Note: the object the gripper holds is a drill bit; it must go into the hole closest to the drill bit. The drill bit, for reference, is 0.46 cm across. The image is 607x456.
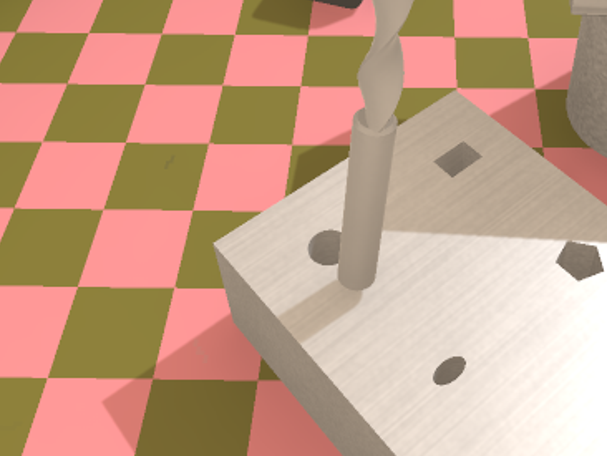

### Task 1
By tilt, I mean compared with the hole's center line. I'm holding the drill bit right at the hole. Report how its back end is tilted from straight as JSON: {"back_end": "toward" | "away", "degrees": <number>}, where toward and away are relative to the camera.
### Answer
{"back_end": "away", "degrees": 3.9}
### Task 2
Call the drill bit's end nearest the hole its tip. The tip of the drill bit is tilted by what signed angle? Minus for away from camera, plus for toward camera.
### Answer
+3.9°
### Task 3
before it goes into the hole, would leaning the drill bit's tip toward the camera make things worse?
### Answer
yes
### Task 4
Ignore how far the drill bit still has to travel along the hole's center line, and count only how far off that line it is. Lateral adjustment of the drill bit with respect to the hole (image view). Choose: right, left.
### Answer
Left
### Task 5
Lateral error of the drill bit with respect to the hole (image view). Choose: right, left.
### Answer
Right
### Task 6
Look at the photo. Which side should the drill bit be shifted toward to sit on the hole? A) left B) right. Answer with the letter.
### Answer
A
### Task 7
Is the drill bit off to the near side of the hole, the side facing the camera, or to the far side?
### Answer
near
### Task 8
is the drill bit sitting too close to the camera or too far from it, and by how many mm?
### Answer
too close to the camera, 6 mm
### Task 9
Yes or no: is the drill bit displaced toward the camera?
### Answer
Yes
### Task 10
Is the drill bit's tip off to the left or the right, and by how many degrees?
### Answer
The left, 6.9°
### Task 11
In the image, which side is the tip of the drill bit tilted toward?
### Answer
Left
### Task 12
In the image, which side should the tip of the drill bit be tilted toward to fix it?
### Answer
Right
